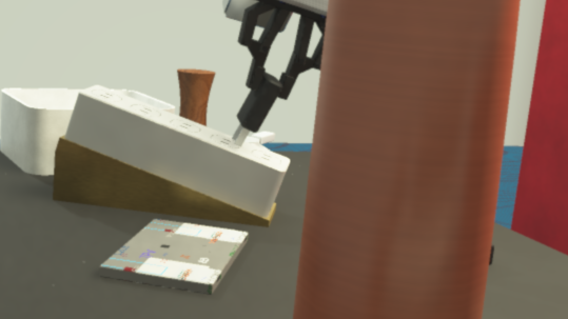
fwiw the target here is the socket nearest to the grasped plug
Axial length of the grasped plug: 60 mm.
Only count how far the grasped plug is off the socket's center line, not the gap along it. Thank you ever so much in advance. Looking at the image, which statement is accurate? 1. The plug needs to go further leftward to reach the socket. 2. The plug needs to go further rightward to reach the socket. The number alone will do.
1
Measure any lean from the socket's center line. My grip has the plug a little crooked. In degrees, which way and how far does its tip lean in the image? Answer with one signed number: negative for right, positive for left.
9°
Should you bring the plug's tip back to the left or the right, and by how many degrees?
The right, 9°
